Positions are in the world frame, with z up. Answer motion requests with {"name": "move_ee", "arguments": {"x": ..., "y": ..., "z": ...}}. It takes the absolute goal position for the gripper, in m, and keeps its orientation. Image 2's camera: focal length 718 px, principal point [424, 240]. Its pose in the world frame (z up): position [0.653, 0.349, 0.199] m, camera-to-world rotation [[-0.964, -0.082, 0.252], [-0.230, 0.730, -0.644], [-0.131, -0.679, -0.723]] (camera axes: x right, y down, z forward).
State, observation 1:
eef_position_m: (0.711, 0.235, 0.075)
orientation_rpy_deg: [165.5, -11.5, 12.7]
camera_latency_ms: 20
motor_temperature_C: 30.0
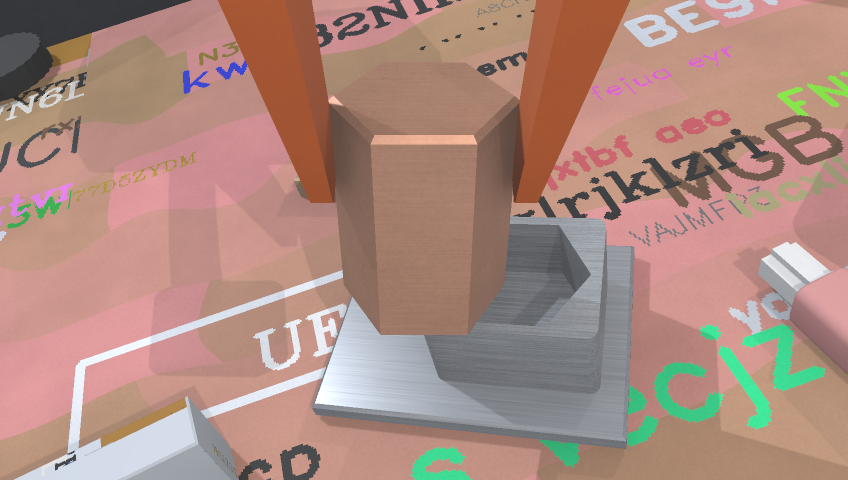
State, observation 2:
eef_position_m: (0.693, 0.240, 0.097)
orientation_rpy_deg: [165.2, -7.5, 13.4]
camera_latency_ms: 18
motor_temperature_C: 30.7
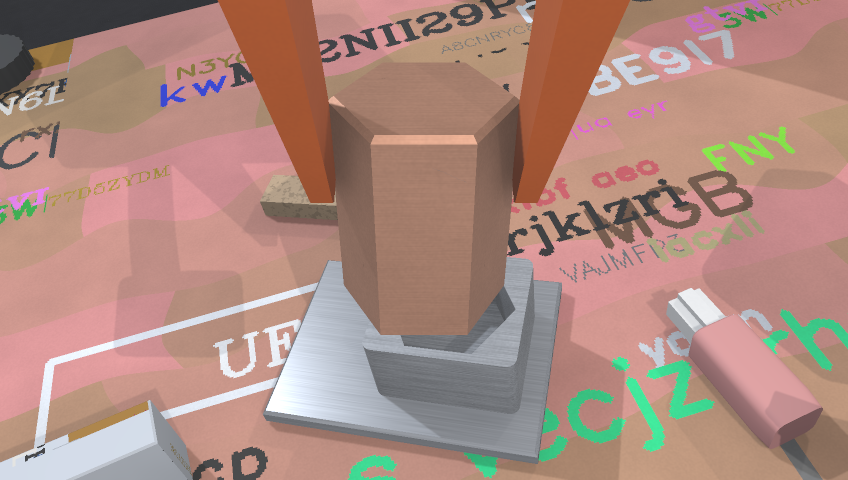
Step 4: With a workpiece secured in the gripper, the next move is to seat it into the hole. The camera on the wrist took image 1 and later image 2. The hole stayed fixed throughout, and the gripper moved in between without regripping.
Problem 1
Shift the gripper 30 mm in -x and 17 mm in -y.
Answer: {"name": "move_ee", "arguments": {"x": 0.663, "y": 0.223, "z": 0.097}}

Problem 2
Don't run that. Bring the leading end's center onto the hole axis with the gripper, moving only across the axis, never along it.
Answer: {"name": "move_ee", "arguments": {"x": 0.695, "y": 0.218, "z": 0.097}}

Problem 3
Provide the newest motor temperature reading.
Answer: 30.7 C
